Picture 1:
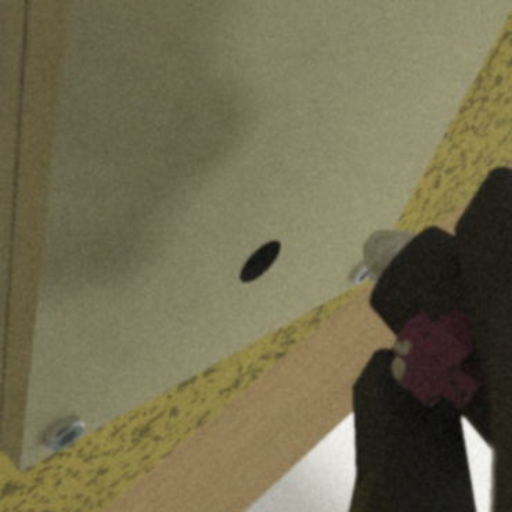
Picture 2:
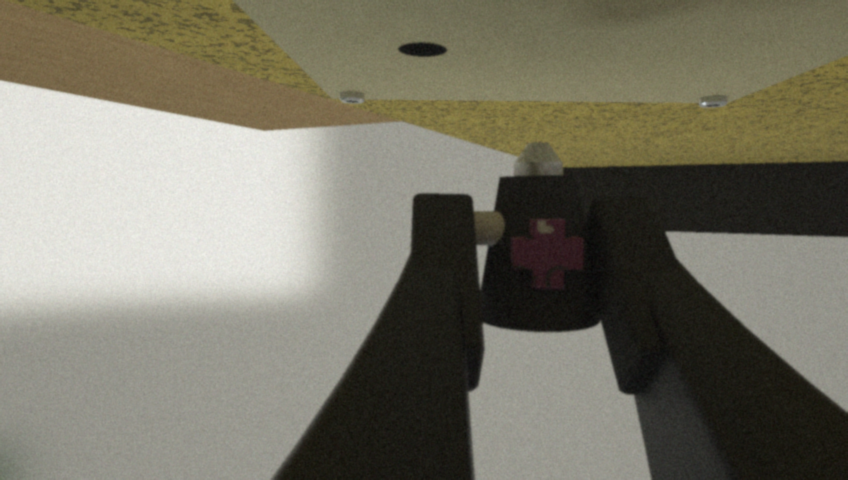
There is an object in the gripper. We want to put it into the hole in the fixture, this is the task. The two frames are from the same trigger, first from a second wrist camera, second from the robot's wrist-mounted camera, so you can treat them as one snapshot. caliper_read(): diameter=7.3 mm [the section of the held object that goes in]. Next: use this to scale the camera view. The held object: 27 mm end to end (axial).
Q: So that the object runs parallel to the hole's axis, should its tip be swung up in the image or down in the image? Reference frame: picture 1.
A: up
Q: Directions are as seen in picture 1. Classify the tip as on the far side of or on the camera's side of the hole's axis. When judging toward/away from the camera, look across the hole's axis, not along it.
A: camera's side
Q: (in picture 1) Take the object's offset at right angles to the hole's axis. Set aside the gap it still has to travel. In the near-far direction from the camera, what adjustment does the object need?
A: Move it farther from the camera.
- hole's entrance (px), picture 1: [260, 261]
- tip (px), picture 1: [371, 240]
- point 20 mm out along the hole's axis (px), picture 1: [361, 358]
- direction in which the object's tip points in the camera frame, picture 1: [-0.71, -0.64, 0.29]
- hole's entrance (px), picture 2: [422, 49]
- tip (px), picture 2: [538, 143]
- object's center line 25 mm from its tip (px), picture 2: [536, 305]
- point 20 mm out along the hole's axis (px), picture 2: [420, 177]
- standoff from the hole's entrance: 14.6 mm
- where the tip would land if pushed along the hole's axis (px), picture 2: [541, 45]
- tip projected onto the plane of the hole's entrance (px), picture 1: [285, 164]
